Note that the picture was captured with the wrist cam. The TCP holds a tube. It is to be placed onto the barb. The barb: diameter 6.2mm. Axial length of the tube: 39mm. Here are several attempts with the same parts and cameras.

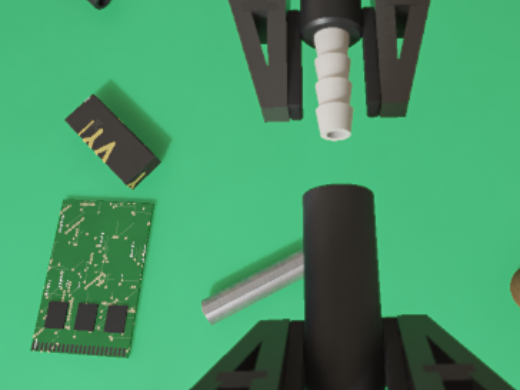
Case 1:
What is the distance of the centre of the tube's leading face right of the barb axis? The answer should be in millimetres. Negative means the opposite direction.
0.0
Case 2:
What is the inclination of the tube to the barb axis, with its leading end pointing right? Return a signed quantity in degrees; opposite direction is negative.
0.0
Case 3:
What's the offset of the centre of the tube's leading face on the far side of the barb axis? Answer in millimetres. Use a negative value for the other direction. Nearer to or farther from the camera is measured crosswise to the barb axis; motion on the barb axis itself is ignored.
0.0
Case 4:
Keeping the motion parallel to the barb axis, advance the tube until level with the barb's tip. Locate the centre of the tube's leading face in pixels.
(335, 134)

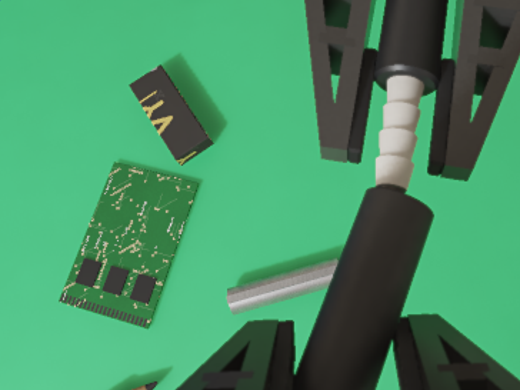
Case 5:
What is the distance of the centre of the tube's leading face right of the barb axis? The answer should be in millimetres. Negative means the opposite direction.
1.6
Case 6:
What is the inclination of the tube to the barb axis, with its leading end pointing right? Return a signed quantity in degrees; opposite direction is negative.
12.0
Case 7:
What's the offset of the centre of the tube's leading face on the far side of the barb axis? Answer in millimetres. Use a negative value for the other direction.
-0.3
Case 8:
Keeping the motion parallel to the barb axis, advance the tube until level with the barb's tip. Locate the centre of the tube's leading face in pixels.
(401, 190)

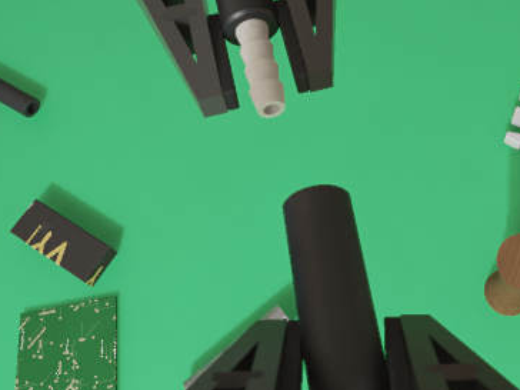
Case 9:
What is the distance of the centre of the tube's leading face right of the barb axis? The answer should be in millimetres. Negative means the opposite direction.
3.4
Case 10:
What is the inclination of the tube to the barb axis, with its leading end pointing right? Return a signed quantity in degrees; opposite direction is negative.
4.4
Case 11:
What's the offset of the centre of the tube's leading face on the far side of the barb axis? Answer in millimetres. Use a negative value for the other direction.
1.6
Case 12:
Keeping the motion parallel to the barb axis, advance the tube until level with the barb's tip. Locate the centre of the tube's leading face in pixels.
(291, 109)

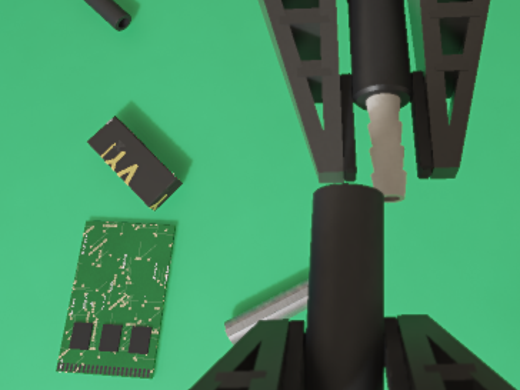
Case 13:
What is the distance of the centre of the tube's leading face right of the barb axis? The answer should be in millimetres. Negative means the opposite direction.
-6.8
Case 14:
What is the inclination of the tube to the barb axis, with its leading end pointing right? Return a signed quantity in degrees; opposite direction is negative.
3.9
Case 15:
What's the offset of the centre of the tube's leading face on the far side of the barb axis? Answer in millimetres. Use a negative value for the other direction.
-9.8
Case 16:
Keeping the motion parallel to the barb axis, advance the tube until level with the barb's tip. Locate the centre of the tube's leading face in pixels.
(347, 182)

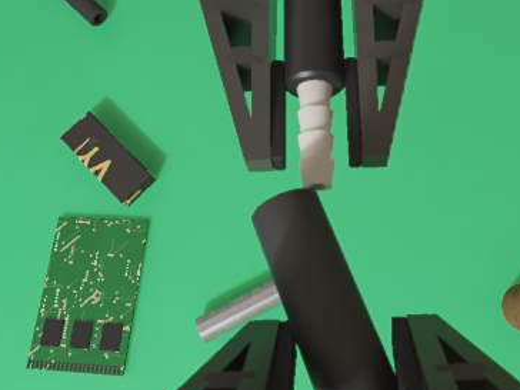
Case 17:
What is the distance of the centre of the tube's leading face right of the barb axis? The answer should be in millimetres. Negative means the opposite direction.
-5.4
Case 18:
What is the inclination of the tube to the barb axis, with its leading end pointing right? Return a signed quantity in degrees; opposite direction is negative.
-20.2
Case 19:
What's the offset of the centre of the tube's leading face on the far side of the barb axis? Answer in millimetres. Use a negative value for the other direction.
-4.2
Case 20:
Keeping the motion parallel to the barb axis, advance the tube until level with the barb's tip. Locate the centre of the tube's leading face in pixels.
(284, 179)

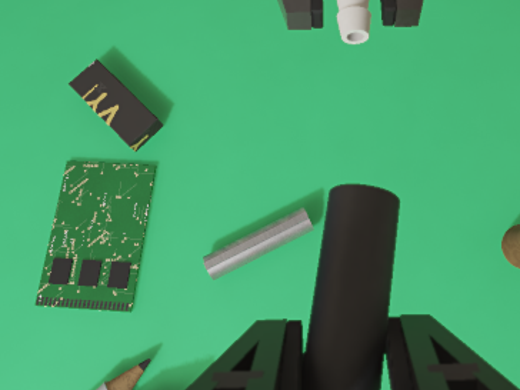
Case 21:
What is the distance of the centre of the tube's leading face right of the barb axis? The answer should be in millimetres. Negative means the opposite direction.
0.1
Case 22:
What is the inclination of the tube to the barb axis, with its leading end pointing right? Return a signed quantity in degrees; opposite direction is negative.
10.2
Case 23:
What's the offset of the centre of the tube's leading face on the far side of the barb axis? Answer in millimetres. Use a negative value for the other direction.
-1.6
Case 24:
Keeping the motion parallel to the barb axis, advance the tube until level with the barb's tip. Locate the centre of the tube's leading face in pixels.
(355, 32)

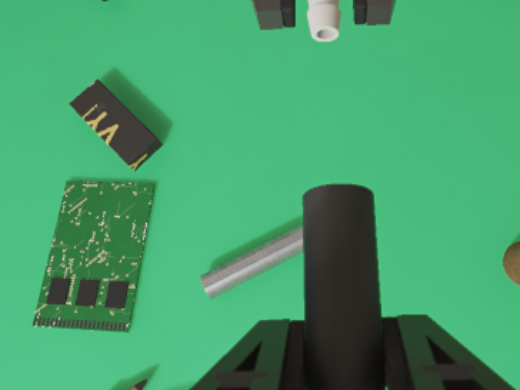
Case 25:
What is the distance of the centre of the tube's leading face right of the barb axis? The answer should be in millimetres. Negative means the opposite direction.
1.2
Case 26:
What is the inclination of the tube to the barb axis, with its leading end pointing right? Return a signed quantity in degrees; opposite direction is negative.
0.0
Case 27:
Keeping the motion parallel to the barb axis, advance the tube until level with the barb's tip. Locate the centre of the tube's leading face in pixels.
(331, 34)
